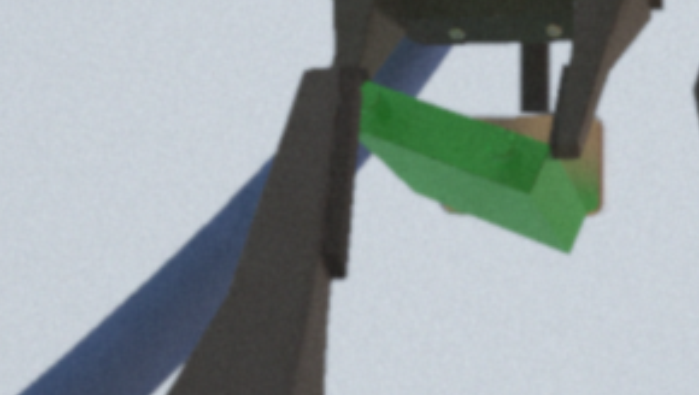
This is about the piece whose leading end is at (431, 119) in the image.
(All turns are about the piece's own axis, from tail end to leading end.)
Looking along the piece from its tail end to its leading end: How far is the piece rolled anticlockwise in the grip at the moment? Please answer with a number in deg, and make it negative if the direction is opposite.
+19

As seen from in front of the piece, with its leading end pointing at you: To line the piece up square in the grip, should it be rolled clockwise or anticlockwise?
Anticlockwise

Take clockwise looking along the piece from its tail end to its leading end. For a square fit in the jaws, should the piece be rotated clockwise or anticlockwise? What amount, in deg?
19° clockwise

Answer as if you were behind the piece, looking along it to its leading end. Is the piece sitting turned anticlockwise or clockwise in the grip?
Anticlockwise
